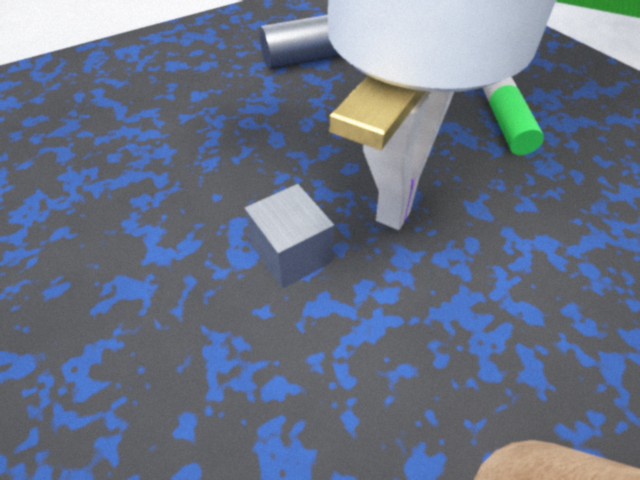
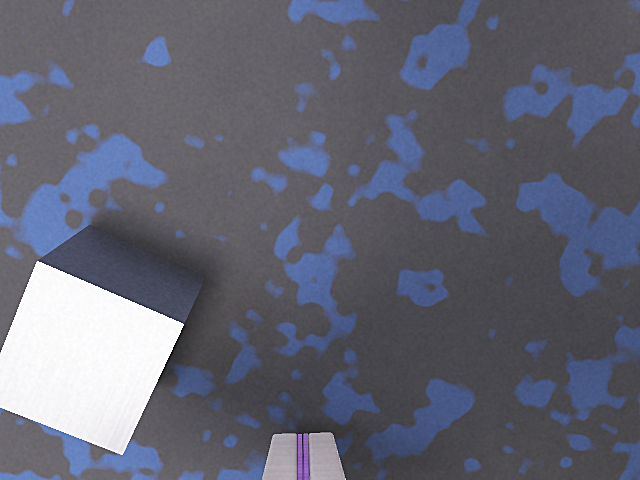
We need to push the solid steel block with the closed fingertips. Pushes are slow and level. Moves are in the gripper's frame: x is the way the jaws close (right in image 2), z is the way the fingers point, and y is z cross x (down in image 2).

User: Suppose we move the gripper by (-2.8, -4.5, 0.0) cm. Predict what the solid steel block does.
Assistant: It slides, and turns counterclockwise by about 45° (seen from above).
